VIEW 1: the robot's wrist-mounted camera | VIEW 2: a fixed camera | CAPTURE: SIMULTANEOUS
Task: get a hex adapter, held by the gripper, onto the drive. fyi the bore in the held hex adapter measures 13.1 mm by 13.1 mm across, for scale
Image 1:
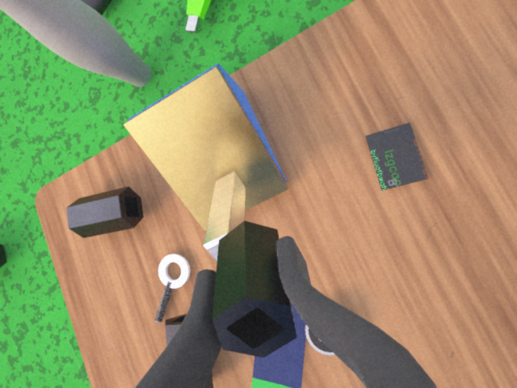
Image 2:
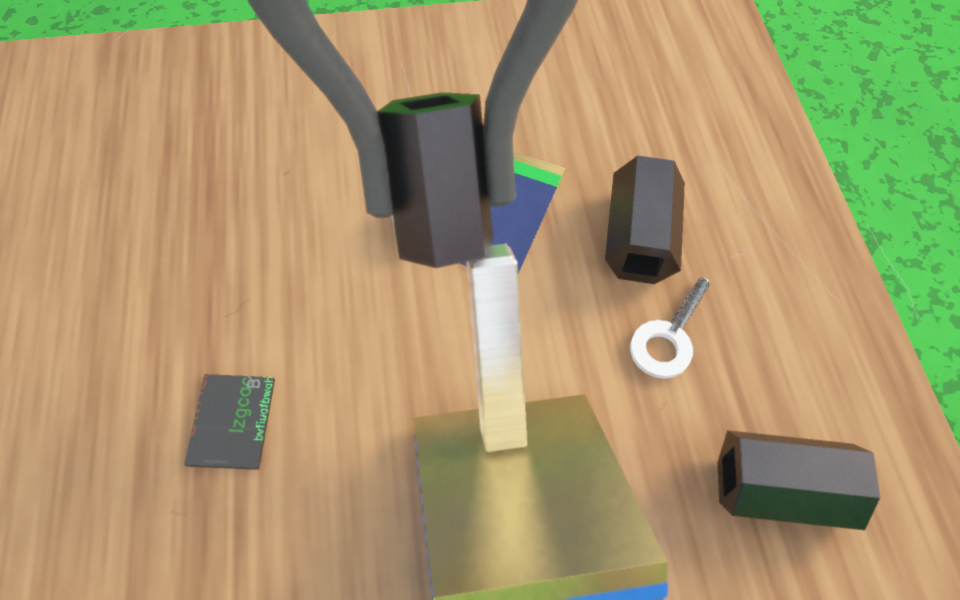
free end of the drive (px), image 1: (223, 252)
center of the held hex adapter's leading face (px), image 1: (251, 247)
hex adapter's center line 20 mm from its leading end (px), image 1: (253, 282)
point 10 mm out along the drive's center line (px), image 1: (221, 268)
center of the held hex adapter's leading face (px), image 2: (447, 249)
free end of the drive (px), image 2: (490, 252)
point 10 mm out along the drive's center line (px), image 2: (488, 217)
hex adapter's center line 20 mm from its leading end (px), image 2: (438, 179)
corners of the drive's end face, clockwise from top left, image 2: (469, 247), (506, 243), (512, 256), (474, 261)
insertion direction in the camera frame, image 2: [0.07, 0.90, 0.43]
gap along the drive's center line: 1 mm
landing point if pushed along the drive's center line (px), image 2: (447, 252)
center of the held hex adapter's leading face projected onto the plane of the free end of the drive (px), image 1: (251, 246)

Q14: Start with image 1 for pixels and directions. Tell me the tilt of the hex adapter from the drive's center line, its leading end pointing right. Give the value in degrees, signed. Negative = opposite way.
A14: -2

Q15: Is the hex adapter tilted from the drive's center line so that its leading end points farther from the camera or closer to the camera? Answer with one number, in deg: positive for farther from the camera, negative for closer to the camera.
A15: 0

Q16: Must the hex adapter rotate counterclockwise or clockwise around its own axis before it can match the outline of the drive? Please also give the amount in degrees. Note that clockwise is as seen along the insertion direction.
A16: 12 deg clockwise

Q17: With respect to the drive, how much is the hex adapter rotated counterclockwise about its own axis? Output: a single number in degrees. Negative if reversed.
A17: 12

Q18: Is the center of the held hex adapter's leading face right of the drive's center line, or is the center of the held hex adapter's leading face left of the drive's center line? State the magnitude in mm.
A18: 11 mm right

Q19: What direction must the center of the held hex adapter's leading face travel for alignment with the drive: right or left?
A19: left

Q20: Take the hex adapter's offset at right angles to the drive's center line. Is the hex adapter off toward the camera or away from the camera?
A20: toward the camera

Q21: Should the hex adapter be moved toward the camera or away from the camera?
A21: away from the camera
